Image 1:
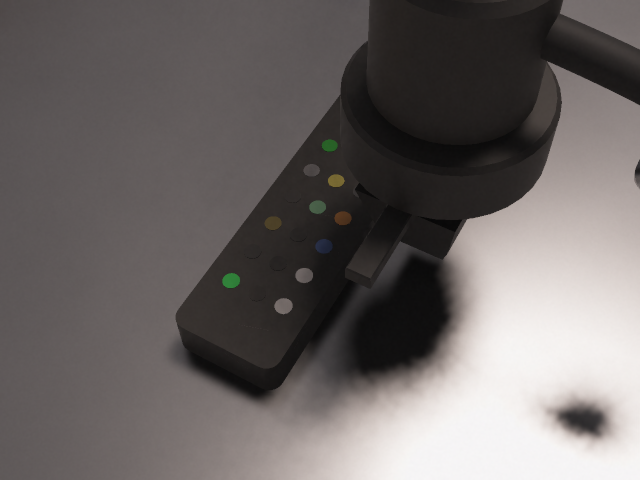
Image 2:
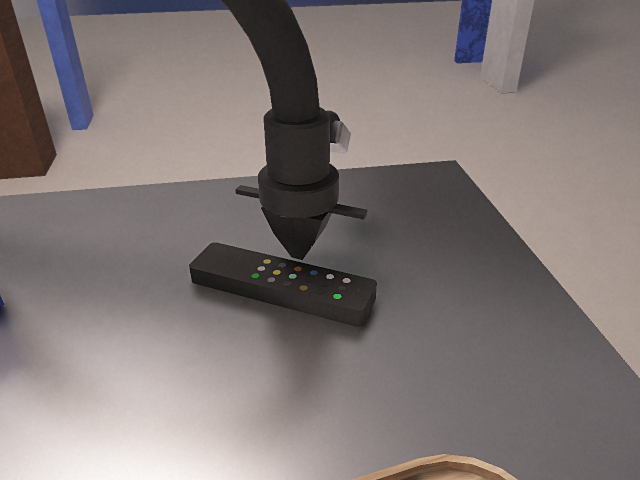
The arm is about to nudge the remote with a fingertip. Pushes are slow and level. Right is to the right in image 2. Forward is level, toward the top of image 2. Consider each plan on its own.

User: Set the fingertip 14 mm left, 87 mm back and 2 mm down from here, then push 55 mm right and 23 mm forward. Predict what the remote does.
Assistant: It slides, and turns counterclockwise by about 20° (seen from above).

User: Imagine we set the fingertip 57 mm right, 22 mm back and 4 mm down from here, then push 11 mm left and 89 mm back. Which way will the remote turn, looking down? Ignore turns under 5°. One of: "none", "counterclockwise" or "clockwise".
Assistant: clockwise

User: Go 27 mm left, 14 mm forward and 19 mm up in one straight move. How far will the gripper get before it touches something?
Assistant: All the way

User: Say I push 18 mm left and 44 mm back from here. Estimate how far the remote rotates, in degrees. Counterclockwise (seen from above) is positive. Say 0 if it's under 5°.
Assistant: 0

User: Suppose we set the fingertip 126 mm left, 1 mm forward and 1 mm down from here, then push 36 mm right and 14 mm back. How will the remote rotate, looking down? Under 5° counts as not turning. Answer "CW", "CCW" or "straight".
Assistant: straight

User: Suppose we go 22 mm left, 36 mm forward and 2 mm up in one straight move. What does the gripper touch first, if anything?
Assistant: Nothing

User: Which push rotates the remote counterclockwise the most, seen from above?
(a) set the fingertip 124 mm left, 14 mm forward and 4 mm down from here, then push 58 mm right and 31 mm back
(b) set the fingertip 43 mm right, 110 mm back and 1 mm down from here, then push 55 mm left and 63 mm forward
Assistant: (b)

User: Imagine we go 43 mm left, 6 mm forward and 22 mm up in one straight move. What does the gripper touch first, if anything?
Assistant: Nothing

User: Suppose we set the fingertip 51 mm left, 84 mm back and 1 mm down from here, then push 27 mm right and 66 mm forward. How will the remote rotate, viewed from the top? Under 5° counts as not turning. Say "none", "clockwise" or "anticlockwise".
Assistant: clockwise
